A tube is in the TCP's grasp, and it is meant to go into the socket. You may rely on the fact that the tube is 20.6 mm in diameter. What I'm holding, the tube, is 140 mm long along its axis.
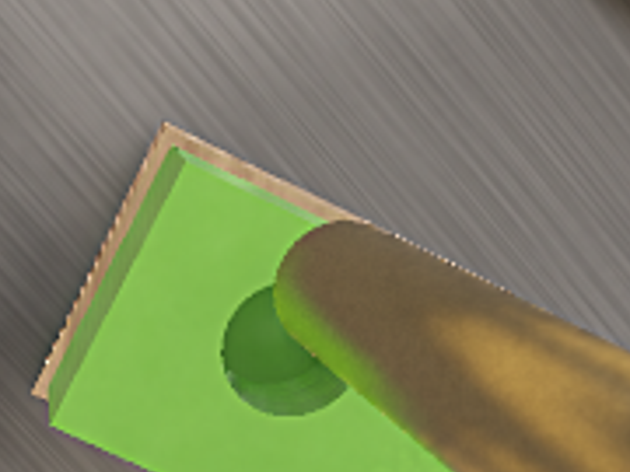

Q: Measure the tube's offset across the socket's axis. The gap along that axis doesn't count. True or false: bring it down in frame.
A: True
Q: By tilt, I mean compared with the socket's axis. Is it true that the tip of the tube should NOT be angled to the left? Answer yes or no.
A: yes
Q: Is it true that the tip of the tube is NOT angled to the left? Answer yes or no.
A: no
